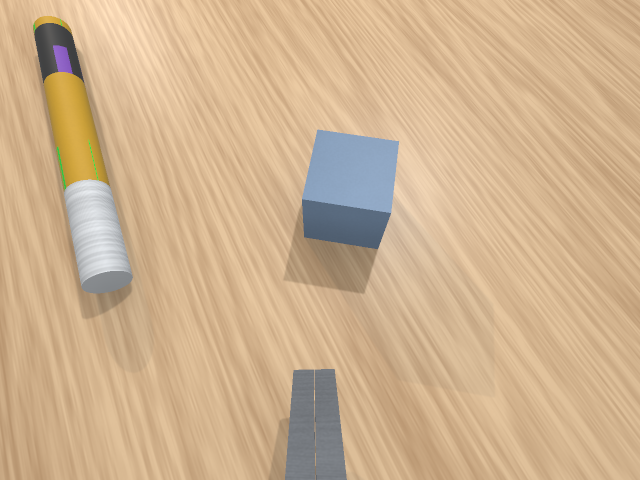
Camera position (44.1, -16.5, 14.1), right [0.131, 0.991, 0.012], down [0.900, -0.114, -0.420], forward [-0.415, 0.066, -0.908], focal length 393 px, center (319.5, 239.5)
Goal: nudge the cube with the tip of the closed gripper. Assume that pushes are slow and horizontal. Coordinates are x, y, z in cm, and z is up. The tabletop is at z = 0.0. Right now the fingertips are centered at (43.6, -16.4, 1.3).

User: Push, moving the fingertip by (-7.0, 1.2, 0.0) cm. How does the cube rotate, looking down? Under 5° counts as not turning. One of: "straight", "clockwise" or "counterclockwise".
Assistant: clockwise
